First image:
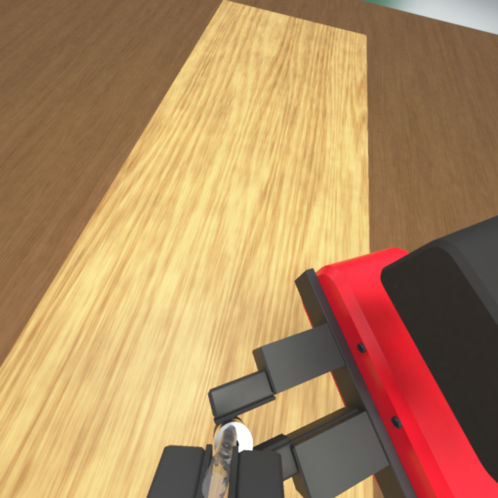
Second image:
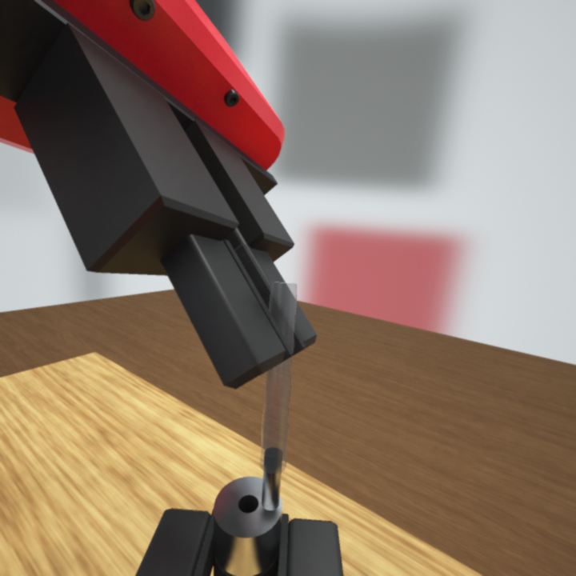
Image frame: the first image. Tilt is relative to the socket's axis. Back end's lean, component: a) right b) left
b

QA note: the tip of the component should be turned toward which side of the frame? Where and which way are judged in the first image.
Left

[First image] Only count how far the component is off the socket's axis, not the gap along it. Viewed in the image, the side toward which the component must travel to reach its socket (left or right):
Right

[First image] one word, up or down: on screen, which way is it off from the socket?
up

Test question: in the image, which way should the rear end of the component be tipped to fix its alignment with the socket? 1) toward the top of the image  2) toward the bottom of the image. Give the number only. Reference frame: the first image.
1

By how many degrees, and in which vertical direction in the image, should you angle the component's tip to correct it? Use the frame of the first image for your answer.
3° down
